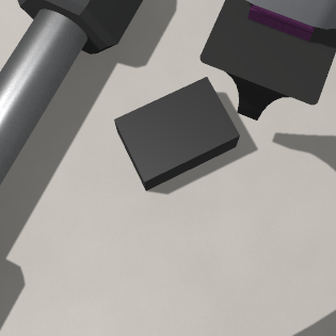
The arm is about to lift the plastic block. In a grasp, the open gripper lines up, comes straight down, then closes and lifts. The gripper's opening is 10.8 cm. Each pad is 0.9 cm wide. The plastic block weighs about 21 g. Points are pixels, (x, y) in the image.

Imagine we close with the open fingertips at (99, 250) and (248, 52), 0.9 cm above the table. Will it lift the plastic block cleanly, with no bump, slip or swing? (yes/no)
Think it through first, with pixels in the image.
Way in: clear.
The fingers overlap it by 0.9 cm from their tips.
Width at the pads: 5.0 cm
Once gripped, the pads press on it about 15° from head-on.
Weight: about 21 g
Center of mass: (176, 133), 0.4 cm horizontally from the middle of where it's gripped
The pads can hold that.
Answer: yes
